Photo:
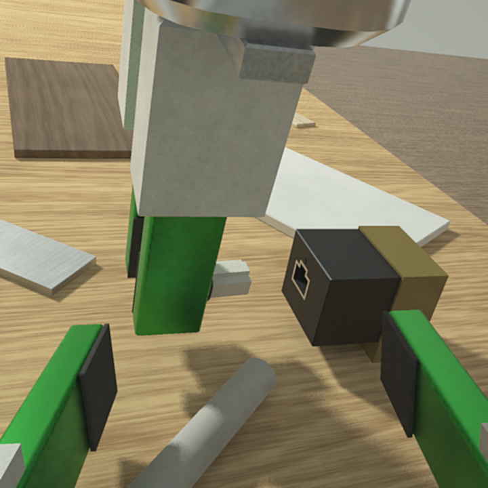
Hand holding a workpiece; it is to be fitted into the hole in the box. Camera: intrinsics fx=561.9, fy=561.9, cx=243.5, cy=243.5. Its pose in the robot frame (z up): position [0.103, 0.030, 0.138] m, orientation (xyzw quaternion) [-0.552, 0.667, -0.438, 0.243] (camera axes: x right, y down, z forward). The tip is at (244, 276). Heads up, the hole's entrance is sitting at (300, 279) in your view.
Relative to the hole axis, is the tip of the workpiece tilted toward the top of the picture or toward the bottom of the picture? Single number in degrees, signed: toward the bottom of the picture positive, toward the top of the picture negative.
-3
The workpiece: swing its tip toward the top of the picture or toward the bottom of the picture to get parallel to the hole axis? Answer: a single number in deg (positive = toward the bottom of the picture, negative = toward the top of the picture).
3
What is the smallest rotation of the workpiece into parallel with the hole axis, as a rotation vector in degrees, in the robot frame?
[0, 0, -5]
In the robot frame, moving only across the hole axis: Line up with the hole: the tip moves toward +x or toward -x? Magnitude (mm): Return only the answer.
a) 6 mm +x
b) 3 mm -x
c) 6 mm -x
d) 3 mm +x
b
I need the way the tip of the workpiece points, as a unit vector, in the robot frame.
[0.09, -1.00, 0.00]
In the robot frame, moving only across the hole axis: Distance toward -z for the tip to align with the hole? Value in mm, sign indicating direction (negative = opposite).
0
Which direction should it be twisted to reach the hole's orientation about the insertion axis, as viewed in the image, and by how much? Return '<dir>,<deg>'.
counterclockwise,10
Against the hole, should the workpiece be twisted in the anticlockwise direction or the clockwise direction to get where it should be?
anticlockwise
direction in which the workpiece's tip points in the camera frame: [0.92, -0.06, 0.39]
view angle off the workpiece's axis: 67°
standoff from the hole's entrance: 21 mm
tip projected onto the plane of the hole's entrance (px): (297, 275)
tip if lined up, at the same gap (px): (247, 281)
